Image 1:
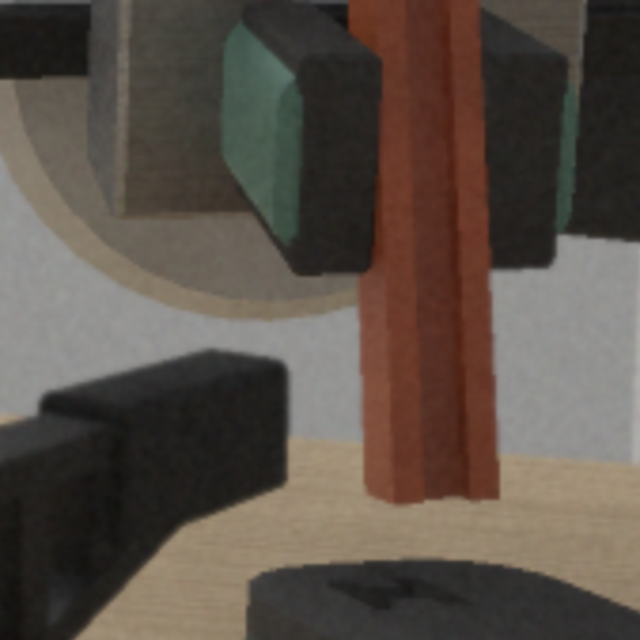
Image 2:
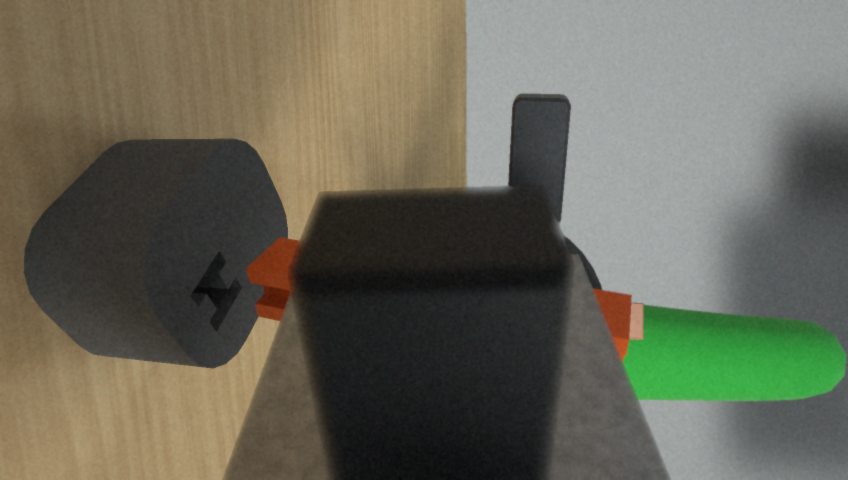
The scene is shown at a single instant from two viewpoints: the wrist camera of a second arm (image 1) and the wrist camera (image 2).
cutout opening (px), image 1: (396, 592)
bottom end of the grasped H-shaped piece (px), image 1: (431, 496)
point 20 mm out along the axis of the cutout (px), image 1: (407, 375)
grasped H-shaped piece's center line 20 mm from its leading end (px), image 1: (422, 278)
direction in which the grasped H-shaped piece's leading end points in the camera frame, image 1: [0.03, 0.99, -0.15]
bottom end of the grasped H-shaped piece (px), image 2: (269, 276)
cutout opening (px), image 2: (217, 291)
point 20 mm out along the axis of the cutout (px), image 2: (321, 298)
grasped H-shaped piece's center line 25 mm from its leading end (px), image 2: (402, 301)
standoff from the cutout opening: 9.4 mm
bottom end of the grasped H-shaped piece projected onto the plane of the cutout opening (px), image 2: (222, 273)
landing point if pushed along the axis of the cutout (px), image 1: (426, 599)
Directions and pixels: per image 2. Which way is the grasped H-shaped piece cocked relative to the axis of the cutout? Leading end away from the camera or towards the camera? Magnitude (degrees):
2 degrees away
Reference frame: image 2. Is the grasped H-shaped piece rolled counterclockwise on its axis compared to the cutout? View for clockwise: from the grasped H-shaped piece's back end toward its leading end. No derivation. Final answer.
no
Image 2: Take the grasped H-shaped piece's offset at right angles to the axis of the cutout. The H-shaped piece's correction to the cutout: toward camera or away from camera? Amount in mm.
Toward camera, 0.7 mm.
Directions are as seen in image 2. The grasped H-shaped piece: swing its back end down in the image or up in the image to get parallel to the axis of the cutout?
up
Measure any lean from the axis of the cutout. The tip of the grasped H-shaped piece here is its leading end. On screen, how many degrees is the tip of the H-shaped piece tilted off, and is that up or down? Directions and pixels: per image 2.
6°, up
